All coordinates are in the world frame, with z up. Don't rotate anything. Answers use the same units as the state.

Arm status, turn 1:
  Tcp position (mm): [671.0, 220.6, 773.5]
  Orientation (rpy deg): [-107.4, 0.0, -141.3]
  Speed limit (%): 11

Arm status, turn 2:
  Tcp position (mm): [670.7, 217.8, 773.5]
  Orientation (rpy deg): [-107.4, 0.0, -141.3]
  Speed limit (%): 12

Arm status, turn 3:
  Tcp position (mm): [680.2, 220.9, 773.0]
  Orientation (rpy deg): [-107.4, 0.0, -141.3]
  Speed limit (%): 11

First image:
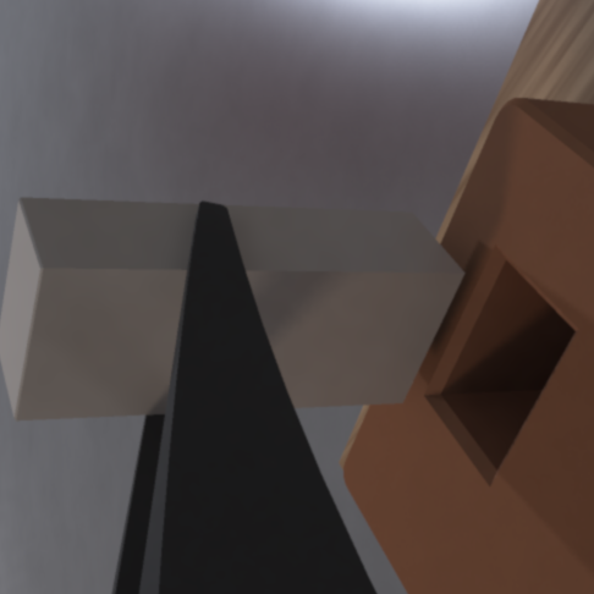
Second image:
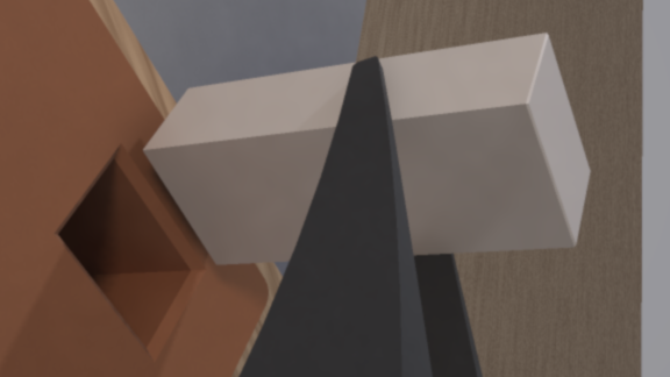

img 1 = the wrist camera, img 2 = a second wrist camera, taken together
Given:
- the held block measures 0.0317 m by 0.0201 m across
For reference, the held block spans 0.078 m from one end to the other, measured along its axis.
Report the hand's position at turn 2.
[670.7, 217.8, 773.5]
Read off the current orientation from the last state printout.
[-107.4, 0.0, -141.3]
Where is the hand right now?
[680.2, 220.9, 773.0]
